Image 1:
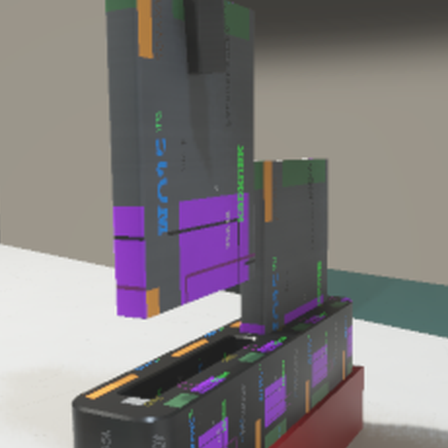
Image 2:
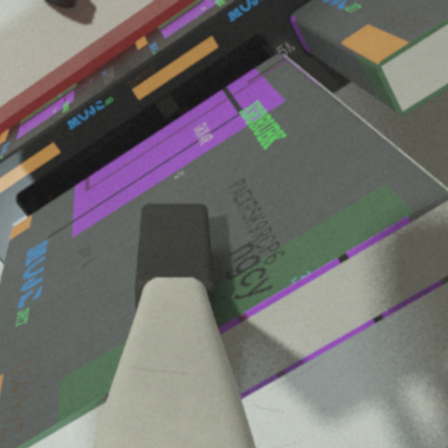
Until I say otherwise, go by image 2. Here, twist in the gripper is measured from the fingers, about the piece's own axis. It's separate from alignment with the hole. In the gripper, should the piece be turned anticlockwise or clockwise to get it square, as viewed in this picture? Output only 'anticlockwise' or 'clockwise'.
clockwise
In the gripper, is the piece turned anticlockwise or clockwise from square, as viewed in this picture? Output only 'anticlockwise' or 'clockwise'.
anticlockwise
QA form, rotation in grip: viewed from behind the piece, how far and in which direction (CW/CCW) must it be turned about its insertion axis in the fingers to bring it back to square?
32° CW
